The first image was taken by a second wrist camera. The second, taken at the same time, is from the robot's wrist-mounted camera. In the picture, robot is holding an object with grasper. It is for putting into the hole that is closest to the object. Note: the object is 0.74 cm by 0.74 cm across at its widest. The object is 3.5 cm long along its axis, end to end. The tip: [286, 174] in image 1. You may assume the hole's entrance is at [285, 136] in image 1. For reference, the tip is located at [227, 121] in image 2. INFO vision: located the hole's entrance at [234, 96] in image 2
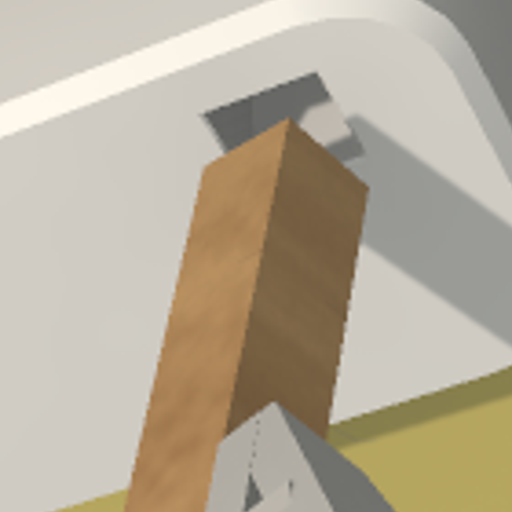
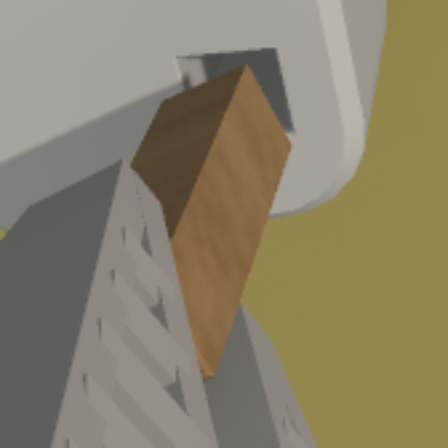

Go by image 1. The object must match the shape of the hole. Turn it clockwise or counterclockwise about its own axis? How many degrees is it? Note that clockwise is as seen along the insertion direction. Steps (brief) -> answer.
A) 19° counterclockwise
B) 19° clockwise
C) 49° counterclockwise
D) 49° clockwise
Across its tip, its midline runs from [246, 139] to [326, 207]
Matched to the hole, that would run from [262, 133] to [310, 213]
So it's rolled about 19° counterclockwise
So: B
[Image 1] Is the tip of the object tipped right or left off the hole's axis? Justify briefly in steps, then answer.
Tip at [286, 174]
20 mm back along its center line: [236, 422]
If it were straight, that would be at [297, 413]
The difference has a component of 61.6 px left
At about 17.41 px/mm, that's 61.6 / 17.41 = 3.5 mm
Its rear end leans asin(3.5 / 20) = 10° that way, so its tip points right
So: right
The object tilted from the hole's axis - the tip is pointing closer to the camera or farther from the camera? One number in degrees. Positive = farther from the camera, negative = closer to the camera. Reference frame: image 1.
-3
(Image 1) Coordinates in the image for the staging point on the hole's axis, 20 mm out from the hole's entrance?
[295, 368]
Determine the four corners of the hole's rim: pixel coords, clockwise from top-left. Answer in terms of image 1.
[203, 115], [316, 74], [364, 157], [255, 196]
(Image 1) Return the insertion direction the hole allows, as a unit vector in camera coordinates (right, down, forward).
[0.00, -0.75, 0.66]
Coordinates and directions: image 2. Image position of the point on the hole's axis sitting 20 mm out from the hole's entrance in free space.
[190, 253]
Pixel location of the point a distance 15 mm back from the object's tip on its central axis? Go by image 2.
[192, 206]
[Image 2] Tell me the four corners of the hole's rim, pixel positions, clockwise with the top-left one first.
[176, 59], [273, 50], [292, 134], [196, 141]
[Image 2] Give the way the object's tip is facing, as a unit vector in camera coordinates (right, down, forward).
[0.20, -0.42, 0.89]
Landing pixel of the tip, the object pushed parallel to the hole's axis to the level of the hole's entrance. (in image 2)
[234, 96]
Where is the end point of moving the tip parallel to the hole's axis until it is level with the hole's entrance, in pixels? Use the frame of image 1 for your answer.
[285, 136]
